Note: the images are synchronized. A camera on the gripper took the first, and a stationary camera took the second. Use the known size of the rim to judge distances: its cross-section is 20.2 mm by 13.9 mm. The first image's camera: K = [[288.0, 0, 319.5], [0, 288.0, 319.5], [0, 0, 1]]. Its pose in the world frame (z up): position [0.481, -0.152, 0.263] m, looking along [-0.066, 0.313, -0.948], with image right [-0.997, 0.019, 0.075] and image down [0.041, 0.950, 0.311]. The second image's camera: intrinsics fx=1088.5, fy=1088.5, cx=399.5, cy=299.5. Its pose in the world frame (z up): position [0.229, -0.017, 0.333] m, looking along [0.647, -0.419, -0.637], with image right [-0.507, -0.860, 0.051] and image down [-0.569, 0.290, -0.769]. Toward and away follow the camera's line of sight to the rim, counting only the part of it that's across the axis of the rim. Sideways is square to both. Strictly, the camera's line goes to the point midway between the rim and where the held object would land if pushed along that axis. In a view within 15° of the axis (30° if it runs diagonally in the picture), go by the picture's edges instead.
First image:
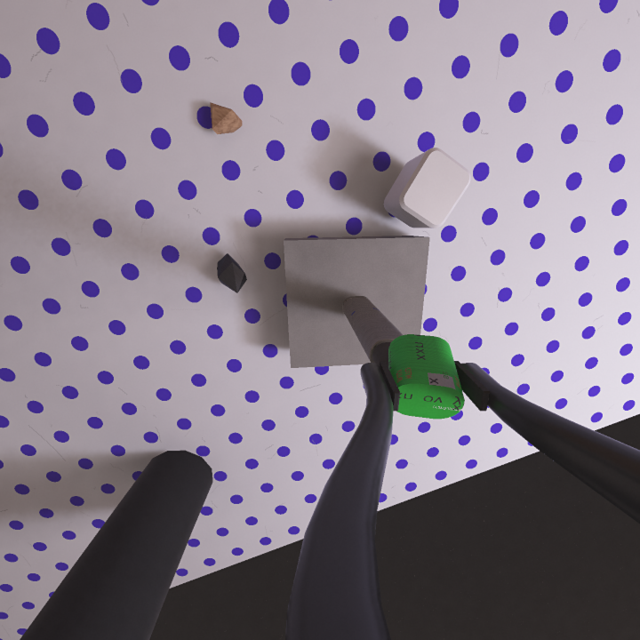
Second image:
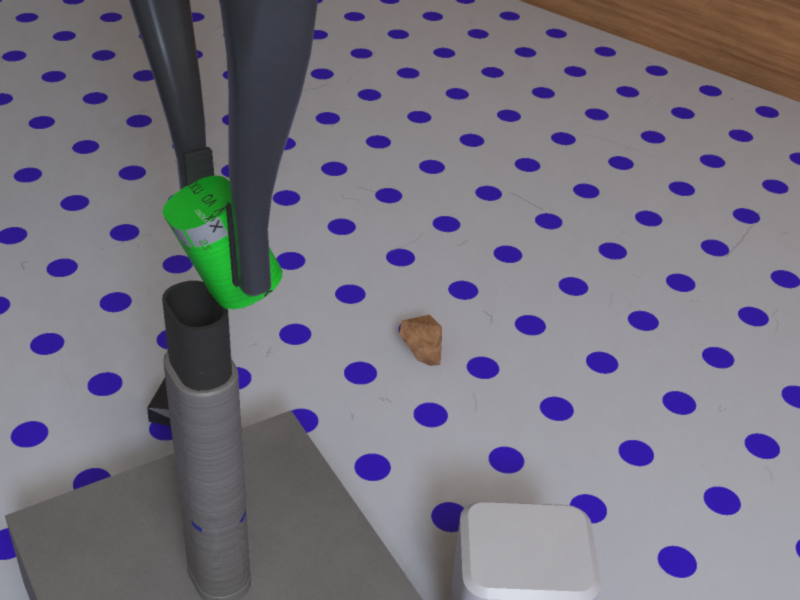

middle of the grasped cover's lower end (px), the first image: (418, 351)
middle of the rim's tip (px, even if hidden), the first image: (406, 374)
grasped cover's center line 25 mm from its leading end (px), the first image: (425, 400)
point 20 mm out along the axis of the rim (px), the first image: (425, 400)
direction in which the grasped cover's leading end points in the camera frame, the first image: [0.17, -0.60, 0.78]
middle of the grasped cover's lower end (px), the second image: (245, 281)
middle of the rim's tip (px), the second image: (195, 304)
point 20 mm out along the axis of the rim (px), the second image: (189, 241)
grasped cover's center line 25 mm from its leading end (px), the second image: (201, 203)
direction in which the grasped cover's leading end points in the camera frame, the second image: [0.36, 0.75, 0.56]
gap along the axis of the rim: 4.5 mm
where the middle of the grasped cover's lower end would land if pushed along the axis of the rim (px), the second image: (246, 294)
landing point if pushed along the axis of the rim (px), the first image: (414, 346)

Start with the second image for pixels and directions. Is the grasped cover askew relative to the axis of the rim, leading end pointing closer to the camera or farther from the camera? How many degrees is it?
closer, 7°

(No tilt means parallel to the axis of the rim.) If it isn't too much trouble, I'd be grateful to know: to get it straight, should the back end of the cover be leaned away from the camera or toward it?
Toward

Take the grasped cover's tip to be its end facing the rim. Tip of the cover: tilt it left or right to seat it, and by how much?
Left by 23°

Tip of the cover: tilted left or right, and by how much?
Right by 23°

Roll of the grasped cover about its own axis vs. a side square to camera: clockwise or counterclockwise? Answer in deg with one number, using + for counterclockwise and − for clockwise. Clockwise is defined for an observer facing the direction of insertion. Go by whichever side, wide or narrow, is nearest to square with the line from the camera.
7

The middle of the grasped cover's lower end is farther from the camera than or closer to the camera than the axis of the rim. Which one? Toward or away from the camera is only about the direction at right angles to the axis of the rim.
farther

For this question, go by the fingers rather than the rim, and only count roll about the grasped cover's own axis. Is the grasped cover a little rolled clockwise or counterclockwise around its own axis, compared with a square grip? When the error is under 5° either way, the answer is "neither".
neither

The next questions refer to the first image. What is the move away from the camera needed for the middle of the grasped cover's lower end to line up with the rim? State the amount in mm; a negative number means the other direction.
8.8

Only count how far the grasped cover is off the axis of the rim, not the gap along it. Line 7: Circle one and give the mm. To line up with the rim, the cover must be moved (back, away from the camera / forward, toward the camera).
Back, away from the camera, 8.8 mm

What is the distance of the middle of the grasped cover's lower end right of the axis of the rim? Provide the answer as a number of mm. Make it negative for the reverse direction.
10.2

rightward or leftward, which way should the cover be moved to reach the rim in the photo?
leftward
